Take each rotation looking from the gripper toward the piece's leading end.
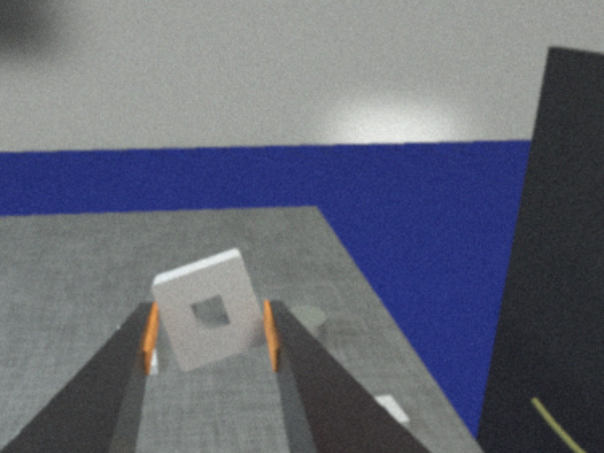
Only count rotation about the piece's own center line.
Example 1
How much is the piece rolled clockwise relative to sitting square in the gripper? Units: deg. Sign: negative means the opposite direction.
-19
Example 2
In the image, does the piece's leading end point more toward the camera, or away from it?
away
